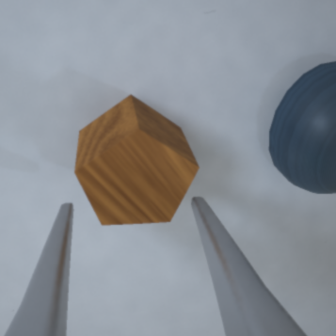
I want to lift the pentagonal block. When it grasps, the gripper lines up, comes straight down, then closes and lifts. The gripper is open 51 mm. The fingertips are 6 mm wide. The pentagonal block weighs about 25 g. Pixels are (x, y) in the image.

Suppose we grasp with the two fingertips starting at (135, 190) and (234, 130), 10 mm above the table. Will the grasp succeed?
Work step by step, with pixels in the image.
Way in: a finger hits the pentagonal block at (137, 220).
Answer: No
